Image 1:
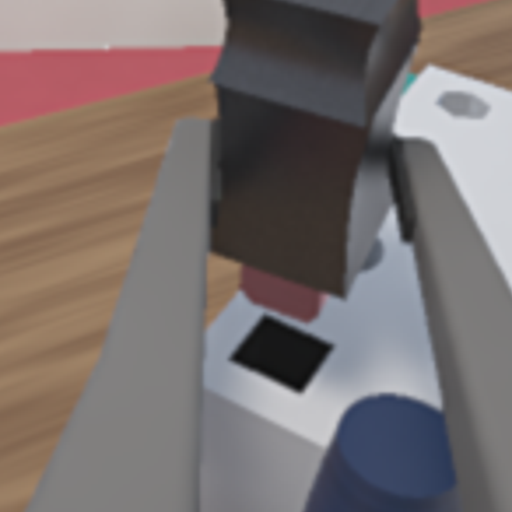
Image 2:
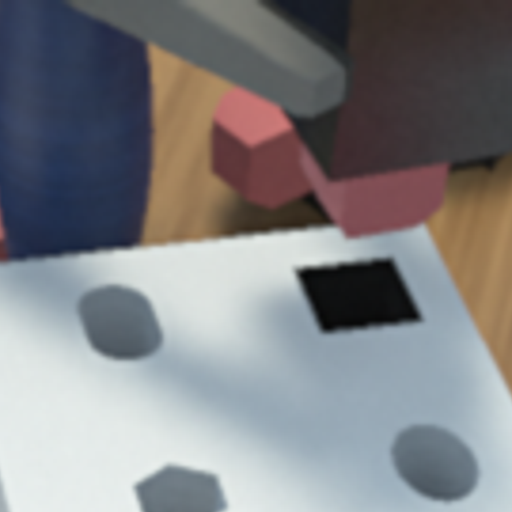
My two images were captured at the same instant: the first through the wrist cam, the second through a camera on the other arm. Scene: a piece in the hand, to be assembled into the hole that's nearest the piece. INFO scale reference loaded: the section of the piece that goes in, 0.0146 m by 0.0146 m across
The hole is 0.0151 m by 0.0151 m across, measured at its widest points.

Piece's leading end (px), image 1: [289, 296]
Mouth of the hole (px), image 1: [282, 352]
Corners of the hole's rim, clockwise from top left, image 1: [264, 312], [336, 345], [302, 395], [226, 359]
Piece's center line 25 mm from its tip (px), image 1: [304, 182]
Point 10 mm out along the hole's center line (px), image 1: [287, 310]
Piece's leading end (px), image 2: [367, 211]
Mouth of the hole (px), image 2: [358, 294]
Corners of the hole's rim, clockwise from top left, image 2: [292, 267], [393, 256], [425, 322], [321, 334]
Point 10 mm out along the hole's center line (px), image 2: [365, 233]
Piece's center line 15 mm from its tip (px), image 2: [379, 110]
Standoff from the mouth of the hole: 13.4 mm
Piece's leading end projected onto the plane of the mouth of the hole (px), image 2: [357, 294]
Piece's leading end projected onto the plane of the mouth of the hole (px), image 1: [282, 352]
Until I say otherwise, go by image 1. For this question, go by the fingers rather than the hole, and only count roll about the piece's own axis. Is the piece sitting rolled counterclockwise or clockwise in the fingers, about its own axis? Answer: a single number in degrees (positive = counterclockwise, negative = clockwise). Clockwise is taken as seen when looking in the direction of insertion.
-22
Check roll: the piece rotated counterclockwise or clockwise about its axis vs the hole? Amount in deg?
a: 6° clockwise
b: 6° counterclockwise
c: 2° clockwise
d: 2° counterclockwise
b
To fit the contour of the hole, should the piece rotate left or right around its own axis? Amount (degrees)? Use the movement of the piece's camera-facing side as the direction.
6° left
